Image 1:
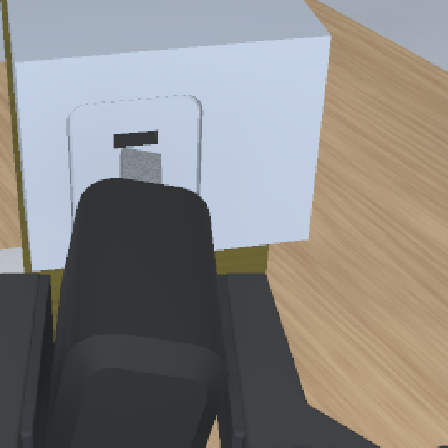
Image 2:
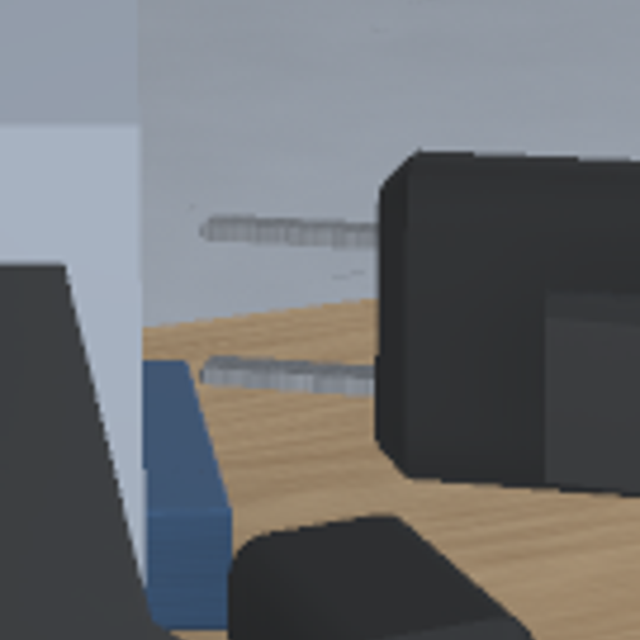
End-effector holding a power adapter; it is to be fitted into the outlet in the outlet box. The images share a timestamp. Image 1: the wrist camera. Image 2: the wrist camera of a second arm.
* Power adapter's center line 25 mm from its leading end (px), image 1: (133, 287)
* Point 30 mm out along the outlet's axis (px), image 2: (478, 308)
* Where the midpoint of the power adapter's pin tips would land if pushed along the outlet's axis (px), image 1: (127, 165)

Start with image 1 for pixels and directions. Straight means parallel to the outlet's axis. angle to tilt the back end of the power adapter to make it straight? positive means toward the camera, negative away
-3°

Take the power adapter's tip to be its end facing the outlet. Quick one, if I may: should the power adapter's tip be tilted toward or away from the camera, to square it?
Toward

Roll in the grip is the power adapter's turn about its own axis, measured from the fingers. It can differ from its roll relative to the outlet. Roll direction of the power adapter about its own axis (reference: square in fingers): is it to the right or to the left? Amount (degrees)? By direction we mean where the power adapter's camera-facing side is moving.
11° right

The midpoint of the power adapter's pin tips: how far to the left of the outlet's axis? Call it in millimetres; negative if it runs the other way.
1

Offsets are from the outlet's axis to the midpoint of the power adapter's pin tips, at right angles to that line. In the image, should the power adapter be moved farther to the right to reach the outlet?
Yes
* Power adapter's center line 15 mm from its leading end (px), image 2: (374, 308)
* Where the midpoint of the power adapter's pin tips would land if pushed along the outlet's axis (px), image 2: (140, 297)

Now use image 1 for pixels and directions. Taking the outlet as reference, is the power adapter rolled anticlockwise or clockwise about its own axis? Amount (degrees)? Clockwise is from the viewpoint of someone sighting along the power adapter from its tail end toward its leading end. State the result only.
12° clockwise
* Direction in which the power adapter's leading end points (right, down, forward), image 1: [0.00, -0.50, 0.86]
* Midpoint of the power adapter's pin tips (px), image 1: (132, 184)

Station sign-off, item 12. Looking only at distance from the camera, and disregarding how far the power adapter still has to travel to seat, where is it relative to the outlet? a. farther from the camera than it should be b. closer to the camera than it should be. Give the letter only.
b

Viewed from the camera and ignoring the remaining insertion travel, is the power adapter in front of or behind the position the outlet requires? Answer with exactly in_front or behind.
in_front
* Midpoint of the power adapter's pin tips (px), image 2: (204, 298)
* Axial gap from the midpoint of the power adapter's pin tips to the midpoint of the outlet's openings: 6 mm

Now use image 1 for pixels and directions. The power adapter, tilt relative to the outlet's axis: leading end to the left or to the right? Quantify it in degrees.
9° right
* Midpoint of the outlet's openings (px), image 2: (140, 305)
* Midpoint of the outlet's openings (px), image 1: (136, 170)
